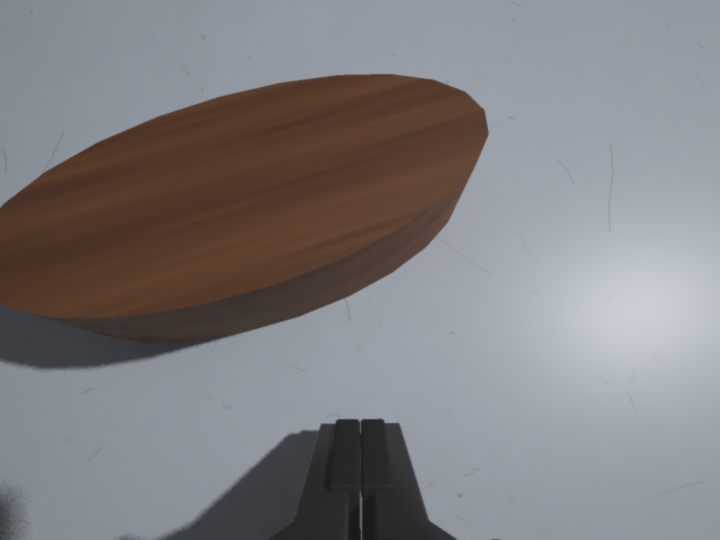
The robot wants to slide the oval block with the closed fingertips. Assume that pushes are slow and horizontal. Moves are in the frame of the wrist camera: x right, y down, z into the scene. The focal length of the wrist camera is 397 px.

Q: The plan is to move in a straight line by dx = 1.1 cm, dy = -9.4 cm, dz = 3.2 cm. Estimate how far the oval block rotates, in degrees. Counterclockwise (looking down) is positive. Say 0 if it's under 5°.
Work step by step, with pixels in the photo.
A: The push goes from (360, 446) to (390, 148).
In the photo, it goes mostly up.
The center of mass is at (261, 214). Projected to the push's height, it's at (267, 225).
The push's line passes right of the center of mass.
Pushing up, right of the center of mass, turns it counterclockwise.
Answer: 35

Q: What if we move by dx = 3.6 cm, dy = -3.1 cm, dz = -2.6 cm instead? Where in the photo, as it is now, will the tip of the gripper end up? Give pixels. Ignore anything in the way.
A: (524, 356)

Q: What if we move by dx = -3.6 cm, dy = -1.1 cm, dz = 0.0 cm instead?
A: (232, 408)

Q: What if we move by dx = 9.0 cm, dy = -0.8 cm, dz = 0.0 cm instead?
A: (679, 417)
